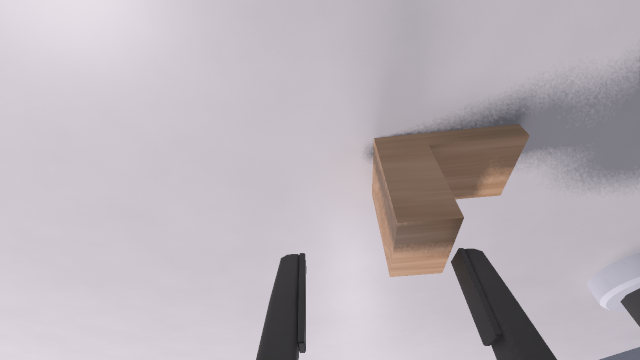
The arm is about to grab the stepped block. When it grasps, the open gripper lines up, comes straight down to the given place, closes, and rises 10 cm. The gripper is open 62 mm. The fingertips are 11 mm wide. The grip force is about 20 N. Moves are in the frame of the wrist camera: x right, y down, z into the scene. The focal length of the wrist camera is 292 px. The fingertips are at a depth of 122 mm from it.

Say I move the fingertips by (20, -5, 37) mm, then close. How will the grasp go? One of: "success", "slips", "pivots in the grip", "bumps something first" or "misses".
success

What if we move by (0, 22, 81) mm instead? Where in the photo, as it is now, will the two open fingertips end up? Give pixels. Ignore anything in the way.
(311, 258) and (400, 256)

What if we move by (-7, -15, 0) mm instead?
(288, 222) and (436, 218)
